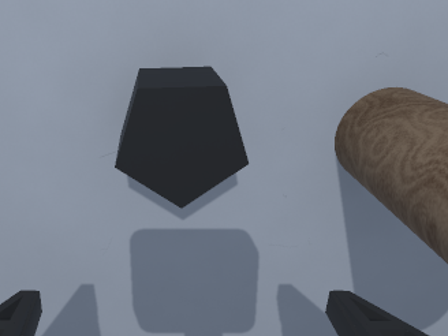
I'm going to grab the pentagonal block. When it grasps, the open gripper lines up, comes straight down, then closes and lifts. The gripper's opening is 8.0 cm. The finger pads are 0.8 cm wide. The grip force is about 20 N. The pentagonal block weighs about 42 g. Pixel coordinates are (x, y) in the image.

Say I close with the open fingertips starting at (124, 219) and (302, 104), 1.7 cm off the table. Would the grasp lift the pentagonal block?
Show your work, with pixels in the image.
Way in: clear.
The fingers overlap it by 1.9 cm from their tips.
Width at the pads: 2.9 cm
Once gripped, the pads press on it about 20° from head-on.
Weight: about 42 g
Center of mass: (178, 128), 1.8 cm horizontally from the middle of where it's gripped
The pads can hold that.
Answer: Yes
